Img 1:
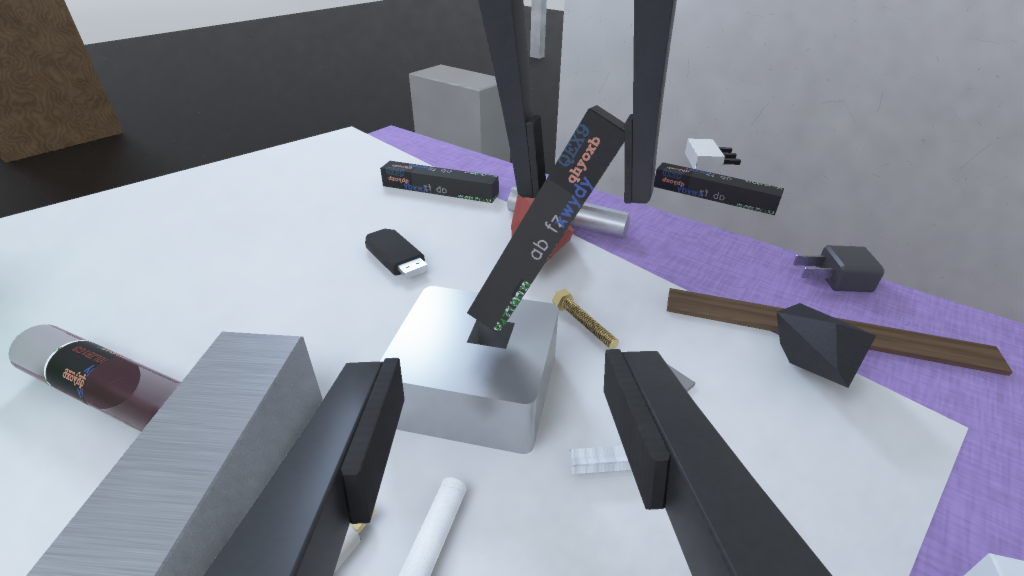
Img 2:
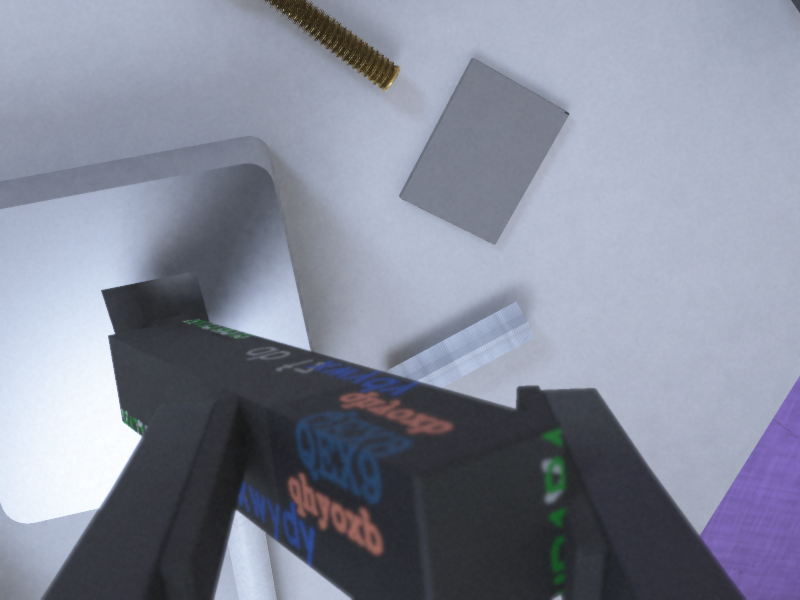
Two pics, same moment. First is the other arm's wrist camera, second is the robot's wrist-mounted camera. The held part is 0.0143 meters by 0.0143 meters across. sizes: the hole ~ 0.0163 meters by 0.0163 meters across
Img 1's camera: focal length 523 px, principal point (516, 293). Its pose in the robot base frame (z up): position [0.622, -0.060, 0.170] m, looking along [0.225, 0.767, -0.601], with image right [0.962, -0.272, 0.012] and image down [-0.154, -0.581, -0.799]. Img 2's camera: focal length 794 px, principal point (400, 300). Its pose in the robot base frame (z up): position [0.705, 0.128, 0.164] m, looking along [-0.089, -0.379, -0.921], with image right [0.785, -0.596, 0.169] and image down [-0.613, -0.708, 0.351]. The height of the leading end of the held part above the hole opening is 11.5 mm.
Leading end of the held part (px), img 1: (488, 316)
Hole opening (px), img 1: (491, 332)
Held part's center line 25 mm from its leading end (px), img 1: (518, 267)
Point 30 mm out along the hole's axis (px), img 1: (489, 272)
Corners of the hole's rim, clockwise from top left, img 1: (477, 317), (515, 322), (506, 348), (466, 342)
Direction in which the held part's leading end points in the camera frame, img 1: [-0.47, 0.74, 0.48]
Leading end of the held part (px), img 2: (158, 368)
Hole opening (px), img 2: (161, 323)
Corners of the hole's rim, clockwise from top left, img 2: (100, 290), (195, 271), (218, 354), (127, 373)
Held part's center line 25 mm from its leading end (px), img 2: (212, 395)
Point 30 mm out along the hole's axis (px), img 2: (138, 402)
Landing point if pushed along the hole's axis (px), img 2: (165, 340)
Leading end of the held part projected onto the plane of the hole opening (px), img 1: (488, 338)

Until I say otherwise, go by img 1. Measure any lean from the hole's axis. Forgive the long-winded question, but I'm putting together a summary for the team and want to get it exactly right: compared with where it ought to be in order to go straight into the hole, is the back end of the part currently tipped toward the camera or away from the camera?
Away

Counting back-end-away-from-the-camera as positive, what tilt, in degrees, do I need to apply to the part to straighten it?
-2 degrees

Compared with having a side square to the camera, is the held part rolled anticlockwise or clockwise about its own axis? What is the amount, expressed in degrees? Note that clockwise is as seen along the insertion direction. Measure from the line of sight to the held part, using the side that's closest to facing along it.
3° clockwise

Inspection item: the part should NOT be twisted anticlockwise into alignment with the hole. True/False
False

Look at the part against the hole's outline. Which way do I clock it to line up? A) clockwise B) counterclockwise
B

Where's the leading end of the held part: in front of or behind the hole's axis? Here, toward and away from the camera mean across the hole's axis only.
In front

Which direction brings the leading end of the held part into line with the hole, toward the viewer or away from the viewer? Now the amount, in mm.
3 mm away

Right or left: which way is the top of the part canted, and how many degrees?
Right, 28 degrees

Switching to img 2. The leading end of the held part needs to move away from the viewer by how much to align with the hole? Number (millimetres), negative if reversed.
-3

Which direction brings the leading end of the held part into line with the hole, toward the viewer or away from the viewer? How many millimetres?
3 mm toward

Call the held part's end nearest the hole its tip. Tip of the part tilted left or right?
Left

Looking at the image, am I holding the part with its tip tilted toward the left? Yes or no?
Yes
